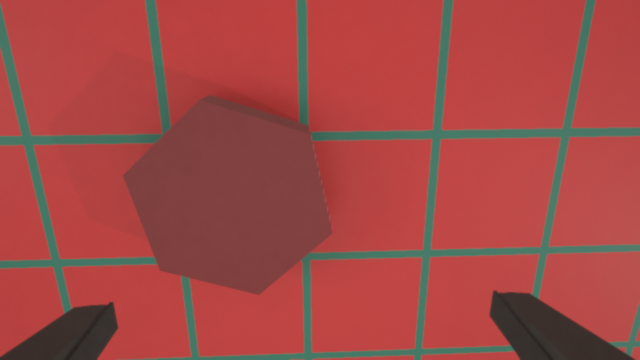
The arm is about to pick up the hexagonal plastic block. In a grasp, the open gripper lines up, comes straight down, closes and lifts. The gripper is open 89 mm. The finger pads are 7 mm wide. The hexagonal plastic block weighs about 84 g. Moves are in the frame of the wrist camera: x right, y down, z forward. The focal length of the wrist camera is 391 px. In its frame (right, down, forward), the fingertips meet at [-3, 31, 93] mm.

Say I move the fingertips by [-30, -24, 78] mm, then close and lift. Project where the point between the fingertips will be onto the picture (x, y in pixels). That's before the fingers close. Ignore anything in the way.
[244, 194]

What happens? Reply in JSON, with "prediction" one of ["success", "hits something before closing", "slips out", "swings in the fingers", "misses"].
{"prediction": "success"}
